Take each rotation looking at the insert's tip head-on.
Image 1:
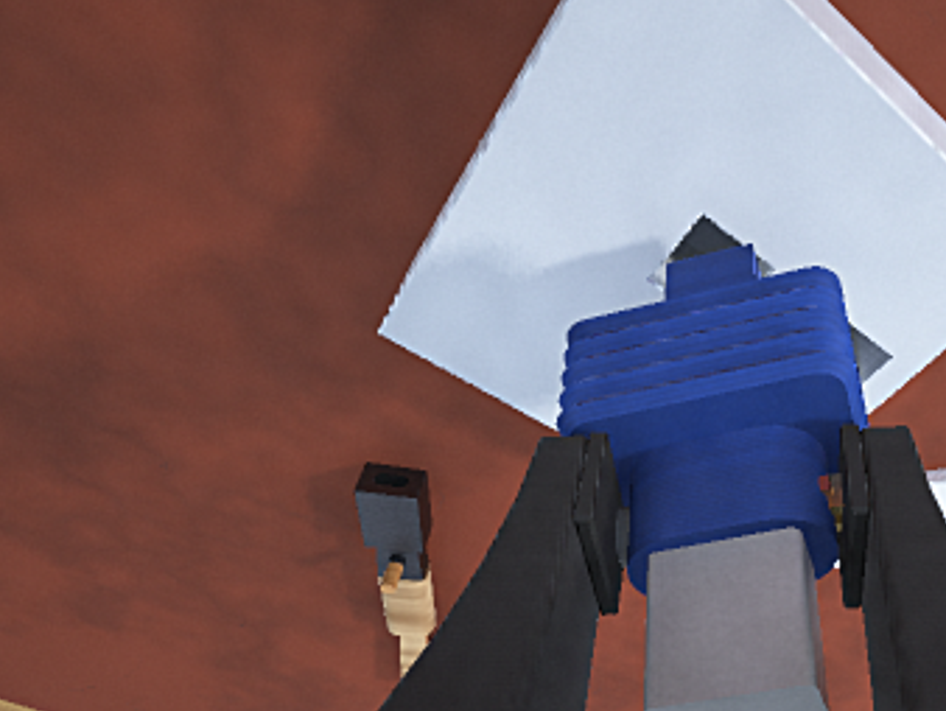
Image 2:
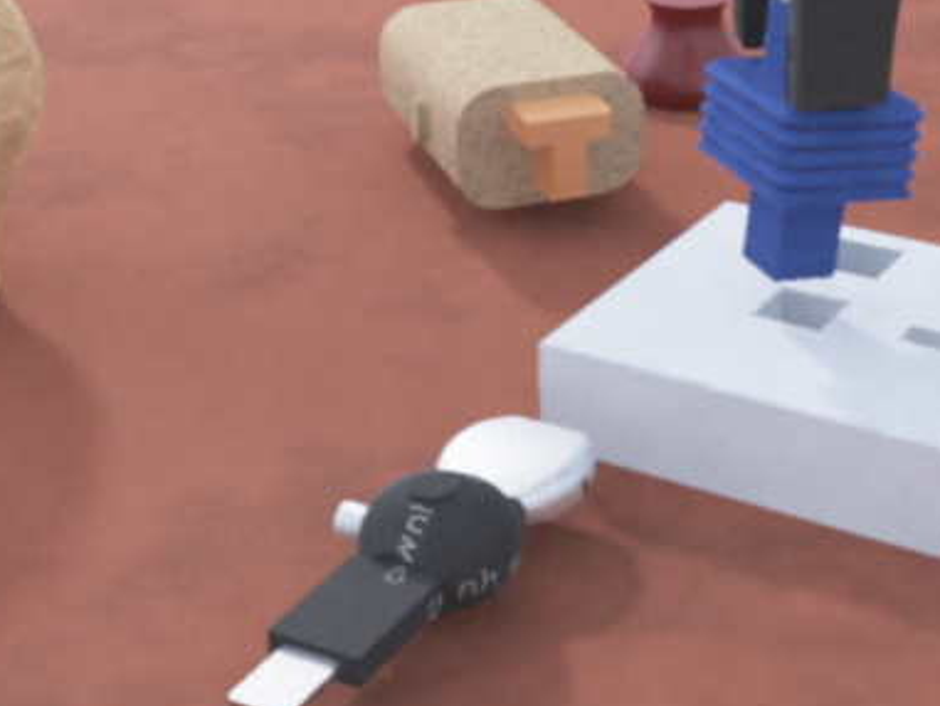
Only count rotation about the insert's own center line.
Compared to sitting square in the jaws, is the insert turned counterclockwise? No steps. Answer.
no

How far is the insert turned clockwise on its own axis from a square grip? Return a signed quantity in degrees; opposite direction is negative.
12
